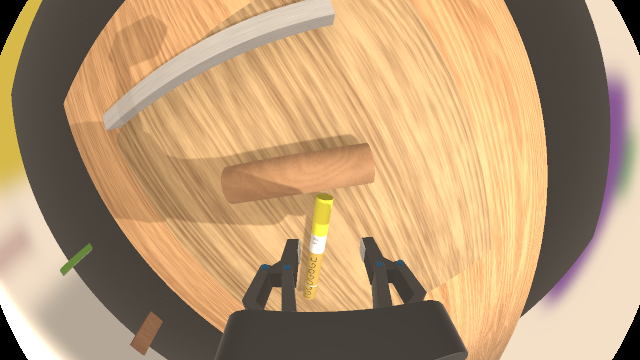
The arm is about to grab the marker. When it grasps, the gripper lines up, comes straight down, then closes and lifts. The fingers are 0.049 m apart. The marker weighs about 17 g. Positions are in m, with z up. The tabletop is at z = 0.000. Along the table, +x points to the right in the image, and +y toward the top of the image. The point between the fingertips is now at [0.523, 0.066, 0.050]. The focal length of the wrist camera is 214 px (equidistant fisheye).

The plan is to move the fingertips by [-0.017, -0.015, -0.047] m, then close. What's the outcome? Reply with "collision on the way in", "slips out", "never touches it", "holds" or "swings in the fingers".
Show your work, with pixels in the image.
Open fingertips: [288, 230] and [335, 230]
Their height above the table: 0.004 m
Way in: clear.
The fingers overlap it by 0.013 m from their tips.
Width at the pads: 0.016 m
Once gripped, the pads press on it head-on.
Weight: about 17 g
Center of mass: [315, 254], 0.029 m horizontally from the middle of where it's gripped
The pads can hold that.
Answer: holds
